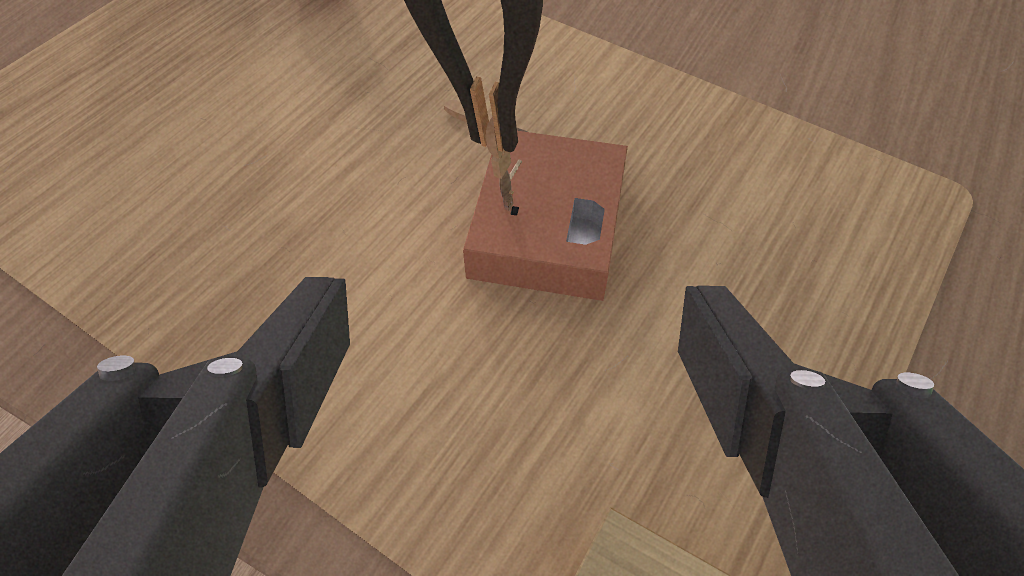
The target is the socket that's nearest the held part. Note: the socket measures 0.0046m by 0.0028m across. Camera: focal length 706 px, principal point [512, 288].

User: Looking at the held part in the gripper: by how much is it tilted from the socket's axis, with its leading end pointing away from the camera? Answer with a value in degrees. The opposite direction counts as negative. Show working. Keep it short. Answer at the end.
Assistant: If it were straight, the held part would be seen about 40° from end-on
It's seen about 29° from end-on
Its upper end leans 40 - 29 = 11° towards the camera, so its leading end points away from the camera
So: 11
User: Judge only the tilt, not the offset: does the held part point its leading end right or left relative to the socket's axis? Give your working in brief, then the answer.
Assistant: Leading end at [509, 206]
30 mm back along its center line: [502, 167]
If it were straight, that would be at [508, 154]
The difference has a component of 6.1 px left
At about 2.68 px/mm, that's 6.1 / 2.68 = 2.3 mm
Its upper end leans asin(2.3 / 30) = 4° that way, so its leading end points right
So: right
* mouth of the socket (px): [514, 210]
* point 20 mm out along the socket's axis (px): [514, 177]
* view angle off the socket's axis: 40°
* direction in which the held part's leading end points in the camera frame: [0.08, 0.38, 0.92]
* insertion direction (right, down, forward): [0.00, 0.56, 0.83]
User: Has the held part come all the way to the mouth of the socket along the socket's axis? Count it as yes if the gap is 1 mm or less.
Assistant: yes
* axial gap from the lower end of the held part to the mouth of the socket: 0.6 mm
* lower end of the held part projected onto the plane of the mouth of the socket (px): [509, 207]
